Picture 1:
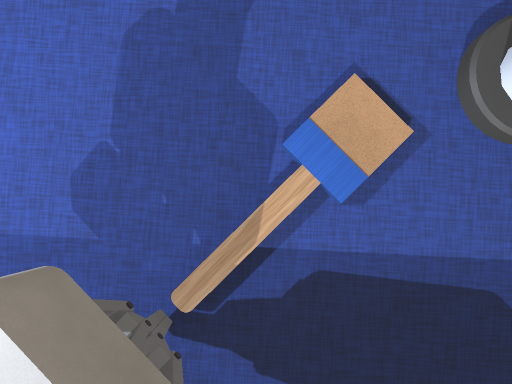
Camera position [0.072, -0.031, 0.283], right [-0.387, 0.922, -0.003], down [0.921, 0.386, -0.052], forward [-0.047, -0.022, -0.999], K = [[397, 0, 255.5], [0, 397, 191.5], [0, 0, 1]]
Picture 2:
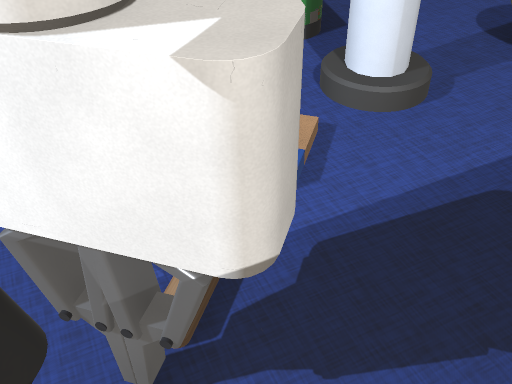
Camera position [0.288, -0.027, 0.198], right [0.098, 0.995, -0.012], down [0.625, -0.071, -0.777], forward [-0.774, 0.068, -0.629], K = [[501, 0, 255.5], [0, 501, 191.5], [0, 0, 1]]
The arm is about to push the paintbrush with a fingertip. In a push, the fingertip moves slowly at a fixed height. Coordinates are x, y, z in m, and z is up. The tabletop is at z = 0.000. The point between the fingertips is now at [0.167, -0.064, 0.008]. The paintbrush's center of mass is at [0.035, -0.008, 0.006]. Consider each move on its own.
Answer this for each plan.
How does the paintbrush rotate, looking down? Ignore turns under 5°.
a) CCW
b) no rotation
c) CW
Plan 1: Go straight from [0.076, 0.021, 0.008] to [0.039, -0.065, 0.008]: c
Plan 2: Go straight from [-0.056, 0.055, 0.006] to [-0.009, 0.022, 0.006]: b
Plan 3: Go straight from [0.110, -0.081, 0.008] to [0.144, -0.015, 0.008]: a
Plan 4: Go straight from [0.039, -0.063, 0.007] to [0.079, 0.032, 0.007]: a
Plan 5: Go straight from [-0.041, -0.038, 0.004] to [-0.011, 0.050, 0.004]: c
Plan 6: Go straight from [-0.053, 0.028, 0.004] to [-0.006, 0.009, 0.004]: b
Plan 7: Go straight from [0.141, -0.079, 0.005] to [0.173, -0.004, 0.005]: a
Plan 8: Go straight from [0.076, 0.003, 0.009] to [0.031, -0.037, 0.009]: c
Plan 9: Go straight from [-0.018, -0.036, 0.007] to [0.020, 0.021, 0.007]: c
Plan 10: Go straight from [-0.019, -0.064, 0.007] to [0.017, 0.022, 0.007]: c
